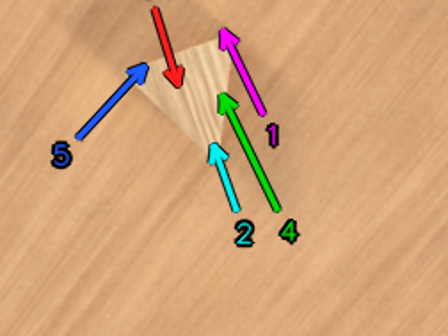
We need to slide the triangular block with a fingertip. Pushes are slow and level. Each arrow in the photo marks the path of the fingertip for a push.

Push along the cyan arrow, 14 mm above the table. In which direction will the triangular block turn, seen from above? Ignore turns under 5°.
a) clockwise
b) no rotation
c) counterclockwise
b
